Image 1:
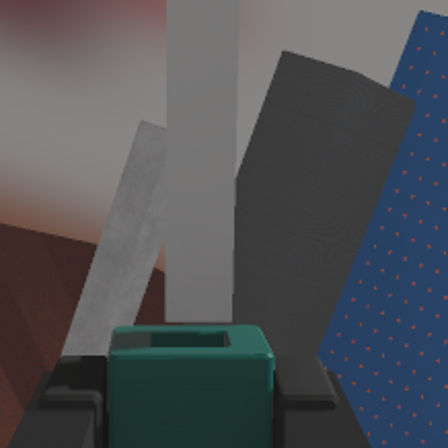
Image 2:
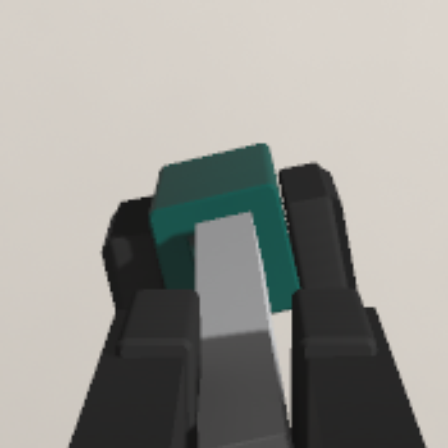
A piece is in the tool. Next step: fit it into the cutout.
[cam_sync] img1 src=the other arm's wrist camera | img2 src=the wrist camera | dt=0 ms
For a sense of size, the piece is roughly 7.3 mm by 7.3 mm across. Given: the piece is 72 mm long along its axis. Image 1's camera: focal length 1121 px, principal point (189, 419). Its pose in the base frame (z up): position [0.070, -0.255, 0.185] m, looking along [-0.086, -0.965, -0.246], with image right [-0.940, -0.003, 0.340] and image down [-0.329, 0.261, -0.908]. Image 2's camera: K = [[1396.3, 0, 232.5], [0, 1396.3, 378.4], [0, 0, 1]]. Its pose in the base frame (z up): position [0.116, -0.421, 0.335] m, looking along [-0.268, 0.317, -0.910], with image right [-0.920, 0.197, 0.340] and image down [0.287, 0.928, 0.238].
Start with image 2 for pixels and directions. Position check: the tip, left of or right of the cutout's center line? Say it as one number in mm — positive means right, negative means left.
0
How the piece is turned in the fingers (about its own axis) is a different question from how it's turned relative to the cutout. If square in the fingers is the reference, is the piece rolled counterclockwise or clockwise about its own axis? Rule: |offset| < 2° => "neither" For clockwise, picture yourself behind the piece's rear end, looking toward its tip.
counterclockwise
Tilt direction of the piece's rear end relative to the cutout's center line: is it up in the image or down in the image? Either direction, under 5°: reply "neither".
neither
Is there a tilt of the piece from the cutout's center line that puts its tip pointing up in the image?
yes
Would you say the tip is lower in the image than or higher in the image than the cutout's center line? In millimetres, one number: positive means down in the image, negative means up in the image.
-3
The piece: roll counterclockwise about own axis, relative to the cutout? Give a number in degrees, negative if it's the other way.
-1
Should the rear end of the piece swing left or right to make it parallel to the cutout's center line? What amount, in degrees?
left, 1°
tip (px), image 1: (197, 315)
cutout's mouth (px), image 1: (188, 339)
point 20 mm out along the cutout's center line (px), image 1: (188, 153)
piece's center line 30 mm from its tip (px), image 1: (201, 33)
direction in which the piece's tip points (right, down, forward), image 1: [-0.01, 0.95, 0.31]
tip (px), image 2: (229, 243)
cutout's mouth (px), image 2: (226, 260)
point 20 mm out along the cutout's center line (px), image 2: (226, 301)
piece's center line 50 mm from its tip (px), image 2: (242, 384)
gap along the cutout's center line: 2 mm
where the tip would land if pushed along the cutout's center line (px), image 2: (229, 240)
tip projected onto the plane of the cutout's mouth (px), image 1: (197, 334)
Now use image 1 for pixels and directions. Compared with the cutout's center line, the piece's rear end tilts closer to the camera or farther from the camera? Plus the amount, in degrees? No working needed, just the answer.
closer, 3°
